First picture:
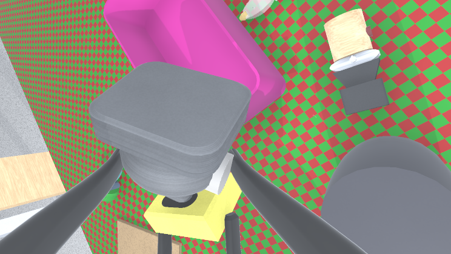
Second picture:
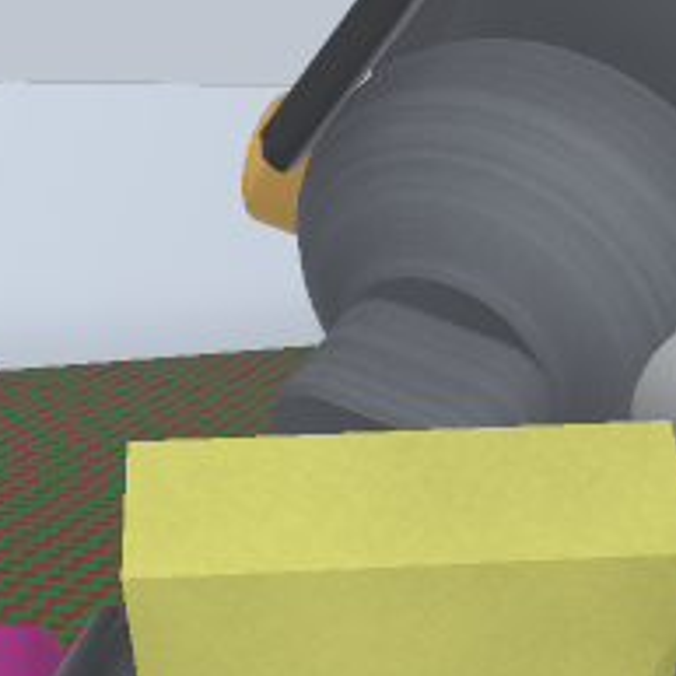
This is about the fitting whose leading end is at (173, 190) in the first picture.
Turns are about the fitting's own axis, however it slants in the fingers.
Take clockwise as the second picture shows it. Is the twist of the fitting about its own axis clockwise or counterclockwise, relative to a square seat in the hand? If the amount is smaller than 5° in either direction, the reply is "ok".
counterclockwise
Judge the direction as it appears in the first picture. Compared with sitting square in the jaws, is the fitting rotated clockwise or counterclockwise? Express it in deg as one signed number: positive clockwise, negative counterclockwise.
28.2
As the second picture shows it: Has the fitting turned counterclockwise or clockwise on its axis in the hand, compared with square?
counterclockwise
